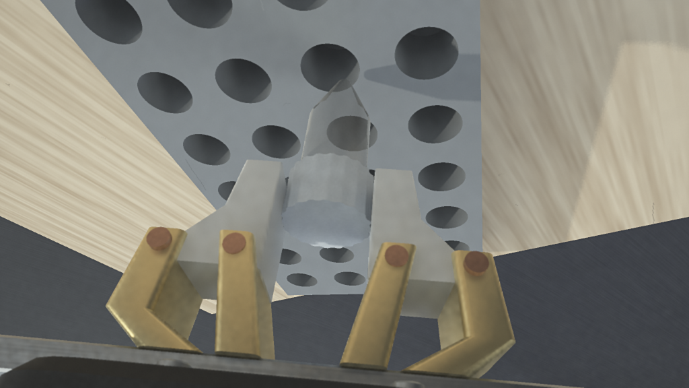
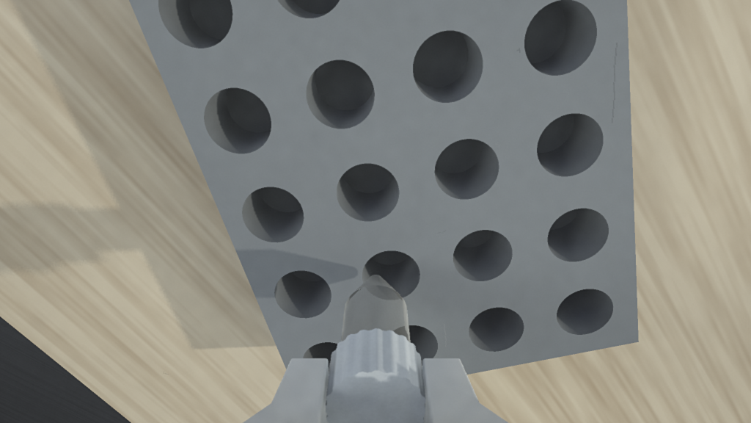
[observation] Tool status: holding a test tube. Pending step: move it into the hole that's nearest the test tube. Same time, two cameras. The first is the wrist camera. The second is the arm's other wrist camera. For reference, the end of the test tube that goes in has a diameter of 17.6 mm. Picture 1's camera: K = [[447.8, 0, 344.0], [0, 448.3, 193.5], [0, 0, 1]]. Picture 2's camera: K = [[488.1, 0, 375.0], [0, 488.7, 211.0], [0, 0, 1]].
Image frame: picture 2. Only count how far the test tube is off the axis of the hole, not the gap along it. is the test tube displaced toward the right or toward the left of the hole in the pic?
toward the left
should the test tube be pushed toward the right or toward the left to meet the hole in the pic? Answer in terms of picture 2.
toward the right
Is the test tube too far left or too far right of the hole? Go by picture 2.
left
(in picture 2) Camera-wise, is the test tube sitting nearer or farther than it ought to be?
nearer
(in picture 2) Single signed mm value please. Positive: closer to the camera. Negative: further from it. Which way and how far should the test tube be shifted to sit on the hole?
-1.7
